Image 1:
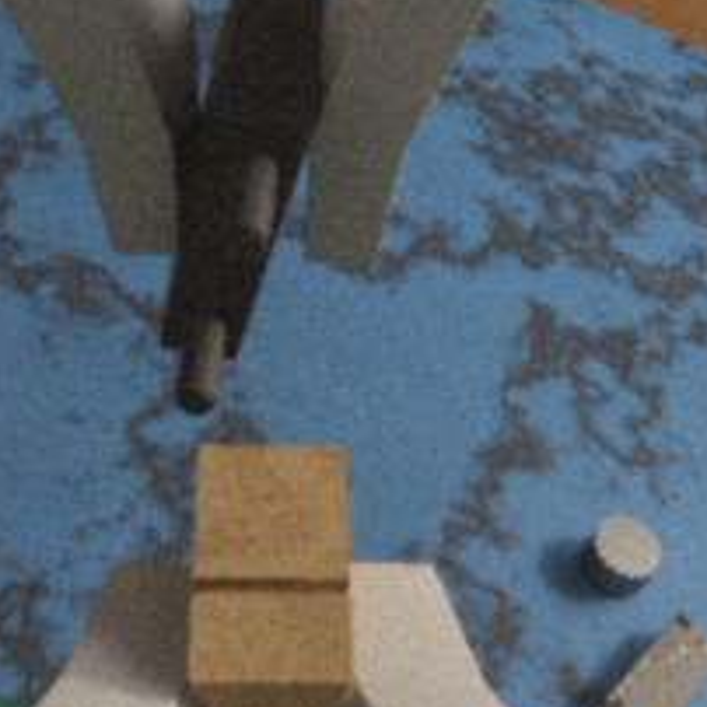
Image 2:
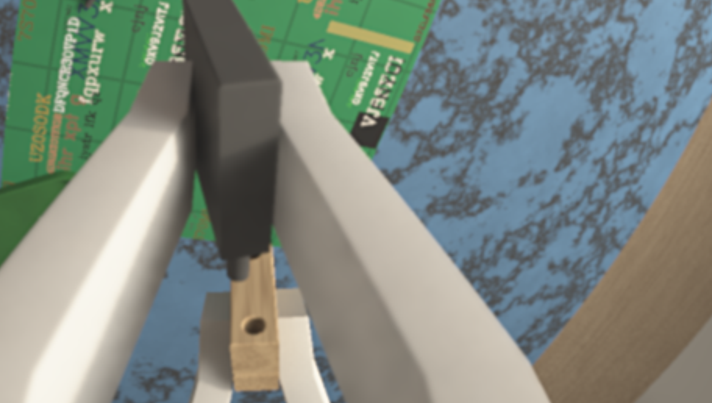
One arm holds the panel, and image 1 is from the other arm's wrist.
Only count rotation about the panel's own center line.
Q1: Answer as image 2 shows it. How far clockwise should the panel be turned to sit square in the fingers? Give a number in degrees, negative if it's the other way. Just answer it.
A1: 13

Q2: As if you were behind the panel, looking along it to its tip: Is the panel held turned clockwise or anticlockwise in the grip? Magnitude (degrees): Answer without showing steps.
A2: anticlockwise, 13°

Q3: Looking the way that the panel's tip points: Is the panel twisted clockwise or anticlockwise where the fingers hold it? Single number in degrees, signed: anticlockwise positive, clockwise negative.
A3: 13

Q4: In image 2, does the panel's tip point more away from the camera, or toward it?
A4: away

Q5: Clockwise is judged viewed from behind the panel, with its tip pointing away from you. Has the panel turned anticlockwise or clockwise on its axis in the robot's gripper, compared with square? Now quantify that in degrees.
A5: anticlockwise, 13°
